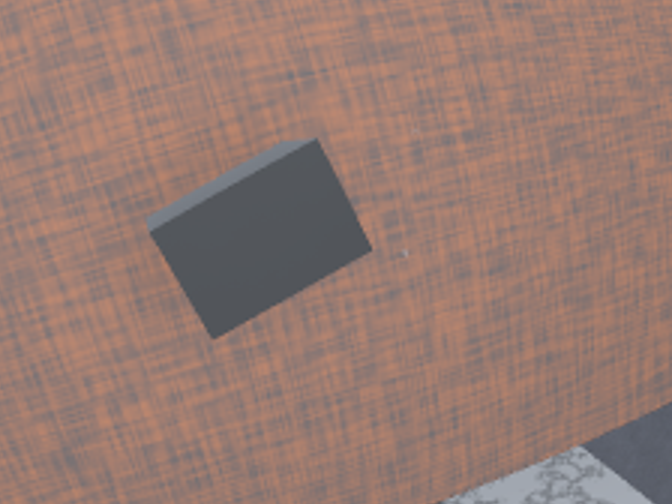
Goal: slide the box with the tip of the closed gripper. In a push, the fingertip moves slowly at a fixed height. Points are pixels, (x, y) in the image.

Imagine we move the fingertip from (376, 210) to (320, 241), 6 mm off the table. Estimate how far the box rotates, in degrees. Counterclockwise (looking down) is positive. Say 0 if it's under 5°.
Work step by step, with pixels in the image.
In the image, it goes mostly left.
The center of mass is at (251, 231). Projected to the push's height, it's at (242, 226).
The push's line passes below the center of mass.
Pushing left, below the center of mass, turns it clockwise.
Answer: -16
